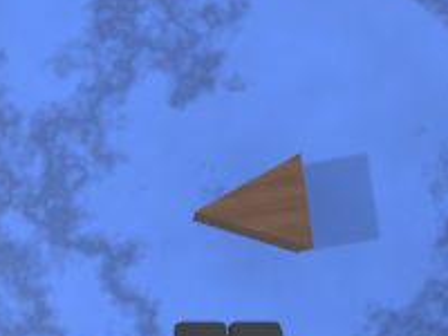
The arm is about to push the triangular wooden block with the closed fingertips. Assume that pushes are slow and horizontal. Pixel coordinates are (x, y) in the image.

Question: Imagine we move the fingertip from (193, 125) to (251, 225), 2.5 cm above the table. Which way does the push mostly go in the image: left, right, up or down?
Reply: down

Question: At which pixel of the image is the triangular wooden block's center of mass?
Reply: (263, 209)

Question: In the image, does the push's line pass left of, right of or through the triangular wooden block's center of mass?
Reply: Left of it

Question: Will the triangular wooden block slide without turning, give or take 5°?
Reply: No.
